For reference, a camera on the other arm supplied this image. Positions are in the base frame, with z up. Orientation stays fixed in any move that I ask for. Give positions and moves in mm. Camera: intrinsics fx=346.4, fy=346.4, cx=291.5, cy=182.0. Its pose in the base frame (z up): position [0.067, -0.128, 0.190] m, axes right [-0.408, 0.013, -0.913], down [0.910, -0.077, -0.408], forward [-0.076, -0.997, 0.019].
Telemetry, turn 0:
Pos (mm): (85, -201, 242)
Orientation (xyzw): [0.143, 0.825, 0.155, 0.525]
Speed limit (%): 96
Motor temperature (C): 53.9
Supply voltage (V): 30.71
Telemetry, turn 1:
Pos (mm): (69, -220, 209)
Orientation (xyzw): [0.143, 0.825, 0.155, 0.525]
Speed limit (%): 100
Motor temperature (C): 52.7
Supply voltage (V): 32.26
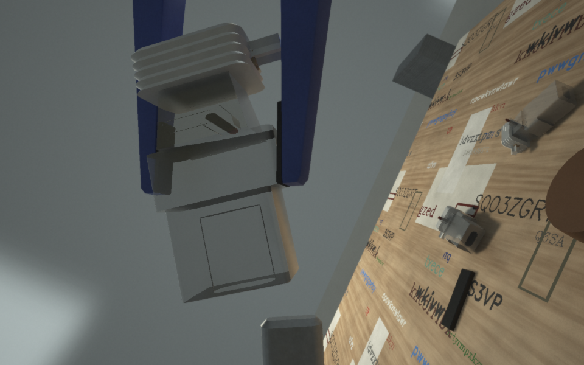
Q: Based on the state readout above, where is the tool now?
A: (69, -220, 209)
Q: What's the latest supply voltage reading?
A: 32.26 V
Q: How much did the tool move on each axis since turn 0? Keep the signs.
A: (-16, -19, -33)
